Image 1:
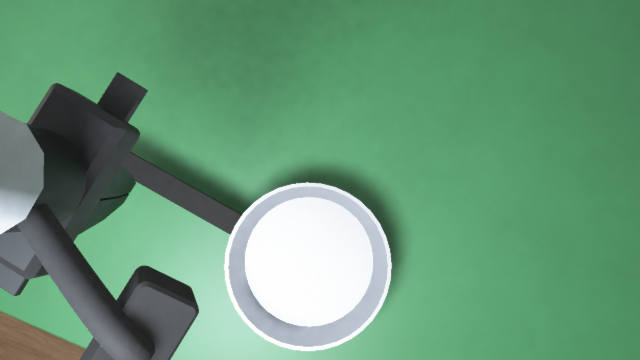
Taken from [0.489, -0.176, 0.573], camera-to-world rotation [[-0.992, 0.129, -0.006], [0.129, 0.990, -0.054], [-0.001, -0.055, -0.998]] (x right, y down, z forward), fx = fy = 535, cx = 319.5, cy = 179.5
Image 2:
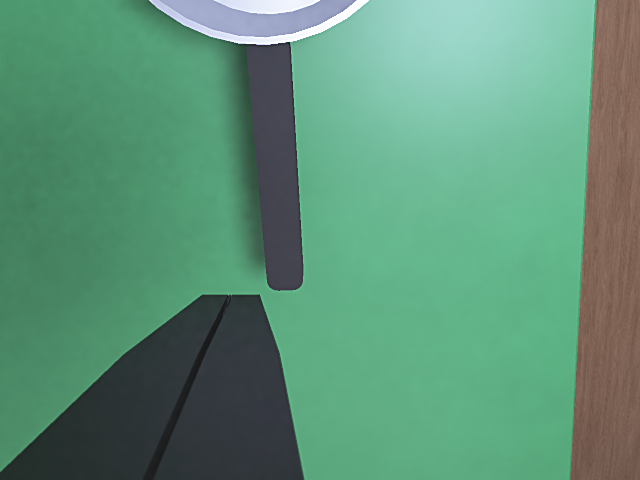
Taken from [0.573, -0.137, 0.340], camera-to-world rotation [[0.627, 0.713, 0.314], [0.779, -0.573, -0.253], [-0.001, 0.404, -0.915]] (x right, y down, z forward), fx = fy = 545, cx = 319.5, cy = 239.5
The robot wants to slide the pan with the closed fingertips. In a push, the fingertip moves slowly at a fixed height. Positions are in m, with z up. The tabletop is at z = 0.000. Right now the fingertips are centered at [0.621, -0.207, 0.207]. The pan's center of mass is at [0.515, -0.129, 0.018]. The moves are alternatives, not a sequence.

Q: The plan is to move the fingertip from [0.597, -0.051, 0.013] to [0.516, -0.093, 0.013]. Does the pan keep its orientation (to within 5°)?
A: No.

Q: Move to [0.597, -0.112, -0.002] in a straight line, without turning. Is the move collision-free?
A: No

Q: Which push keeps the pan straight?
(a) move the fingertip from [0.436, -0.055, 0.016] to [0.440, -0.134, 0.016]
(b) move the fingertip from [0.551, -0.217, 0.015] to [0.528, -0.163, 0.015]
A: (b)

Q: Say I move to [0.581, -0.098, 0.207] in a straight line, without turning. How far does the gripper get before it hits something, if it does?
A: All the way

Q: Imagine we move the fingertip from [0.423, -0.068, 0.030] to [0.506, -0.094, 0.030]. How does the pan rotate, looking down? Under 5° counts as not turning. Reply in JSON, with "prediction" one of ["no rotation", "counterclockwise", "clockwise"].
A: {"prediction": "clockwise"}

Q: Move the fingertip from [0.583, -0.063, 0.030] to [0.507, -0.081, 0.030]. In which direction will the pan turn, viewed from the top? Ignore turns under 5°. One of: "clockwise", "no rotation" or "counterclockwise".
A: counterclockwise

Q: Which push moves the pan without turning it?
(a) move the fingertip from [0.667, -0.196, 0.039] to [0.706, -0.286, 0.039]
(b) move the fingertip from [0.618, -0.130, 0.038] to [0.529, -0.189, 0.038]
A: (a)
